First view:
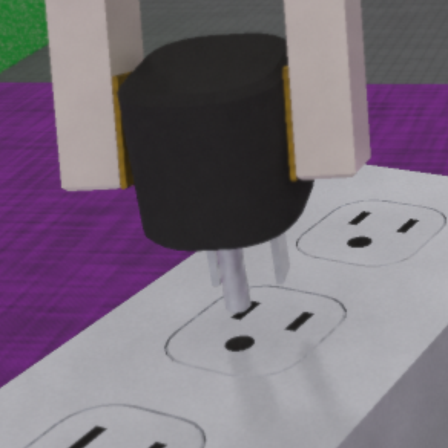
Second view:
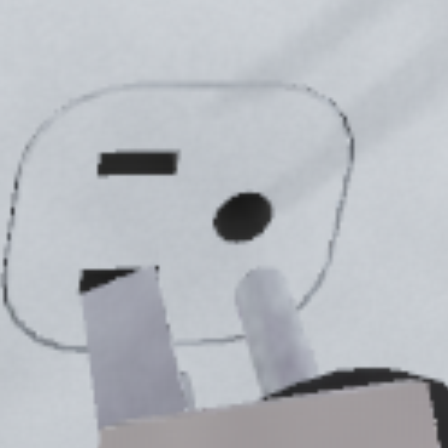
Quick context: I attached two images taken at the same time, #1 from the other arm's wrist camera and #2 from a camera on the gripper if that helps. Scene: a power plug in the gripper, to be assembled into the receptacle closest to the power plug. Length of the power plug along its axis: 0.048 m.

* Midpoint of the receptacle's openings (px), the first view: (257, 328)
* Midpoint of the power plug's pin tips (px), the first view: (245, 291)
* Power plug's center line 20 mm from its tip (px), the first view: (231, 199)
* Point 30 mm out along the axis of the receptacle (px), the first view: (241, 187)
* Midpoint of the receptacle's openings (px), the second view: (182, 220)
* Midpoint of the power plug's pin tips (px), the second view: (194, 311)
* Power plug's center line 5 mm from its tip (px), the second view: (208, 368)
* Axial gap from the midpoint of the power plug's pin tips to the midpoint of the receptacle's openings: 7.8 mm
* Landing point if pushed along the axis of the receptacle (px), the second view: (179, 236)
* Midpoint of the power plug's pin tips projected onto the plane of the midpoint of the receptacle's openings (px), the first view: (250, 326)
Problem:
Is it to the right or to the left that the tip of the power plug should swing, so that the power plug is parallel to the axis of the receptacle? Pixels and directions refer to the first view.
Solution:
Left
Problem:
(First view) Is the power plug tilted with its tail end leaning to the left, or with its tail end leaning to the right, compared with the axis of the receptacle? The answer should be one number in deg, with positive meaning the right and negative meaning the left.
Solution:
-2
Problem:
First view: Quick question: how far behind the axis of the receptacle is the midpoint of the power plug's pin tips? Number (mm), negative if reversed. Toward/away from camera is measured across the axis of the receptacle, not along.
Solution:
1.2
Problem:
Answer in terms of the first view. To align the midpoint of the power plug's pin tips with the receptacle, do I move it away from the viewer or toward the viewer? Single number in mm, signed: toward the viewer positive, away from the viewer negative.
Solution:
1.2
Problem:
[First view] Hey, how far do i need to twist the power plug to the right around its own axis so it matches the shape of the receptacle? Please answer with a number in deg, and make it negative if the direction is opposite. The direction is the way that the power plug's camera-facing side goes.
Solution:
-22
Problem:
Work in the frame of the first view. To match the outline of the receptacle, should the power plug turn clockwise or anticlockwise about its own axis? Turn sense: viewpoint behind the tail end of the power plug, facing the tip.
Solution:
Clockwise
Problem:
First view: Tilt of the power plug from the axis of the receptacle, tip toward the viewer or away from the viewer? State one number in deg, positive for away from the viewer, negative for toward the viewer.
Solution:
2
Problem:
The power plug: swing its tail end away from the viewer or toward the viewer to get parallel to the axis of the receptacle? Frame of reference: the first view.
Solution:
Away
